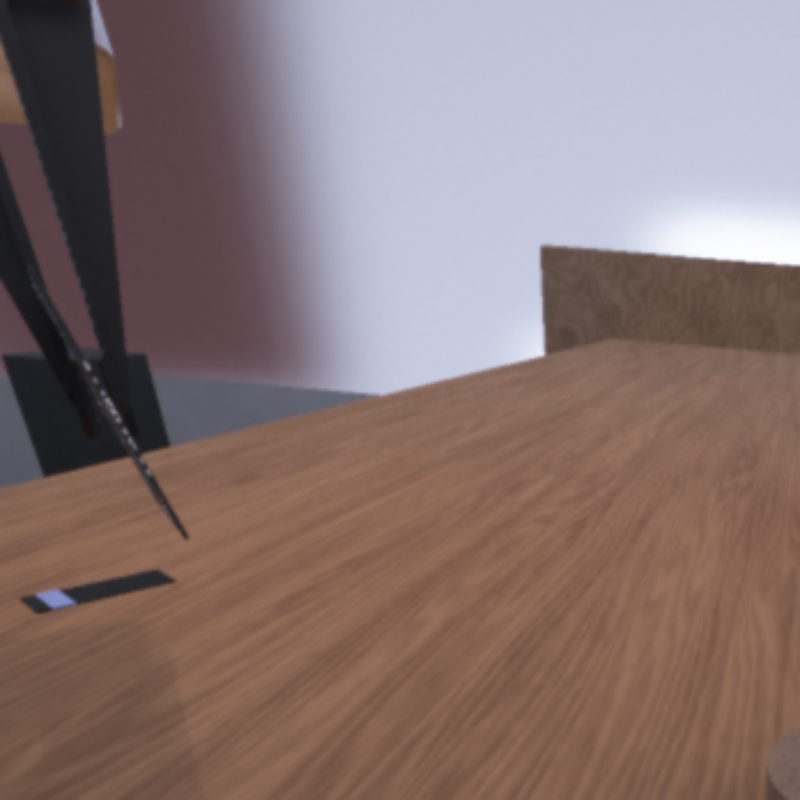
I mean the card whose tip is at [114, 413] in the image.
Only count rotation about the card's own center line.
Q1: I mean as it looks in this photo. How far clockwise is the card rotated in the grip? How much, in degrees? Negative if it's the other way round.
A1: -11.6
